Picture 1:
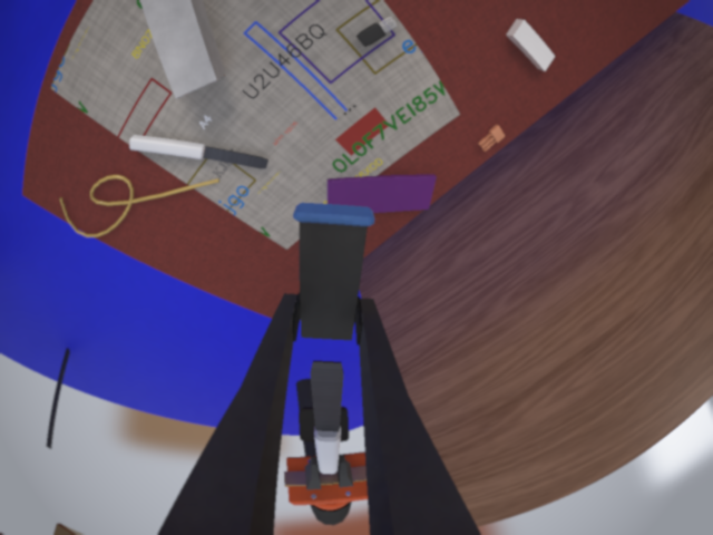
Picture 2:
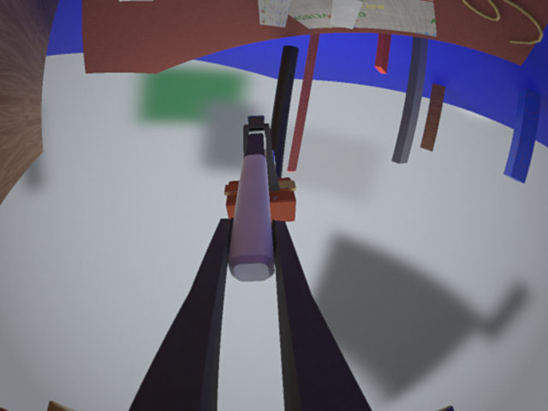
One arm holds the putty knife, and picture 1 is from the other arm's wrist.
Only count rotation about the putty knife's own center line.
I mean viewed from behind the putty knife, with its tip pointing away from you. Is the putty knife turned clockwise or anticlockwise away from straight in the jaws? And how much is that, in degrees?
Anticlockwise, 7 degrees

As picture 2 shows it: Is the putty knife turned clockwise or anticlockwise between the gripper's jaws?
Anticlockwise

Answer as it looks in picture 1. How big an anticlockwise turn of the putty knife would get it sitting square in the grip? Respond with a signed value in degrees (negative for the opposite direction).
7
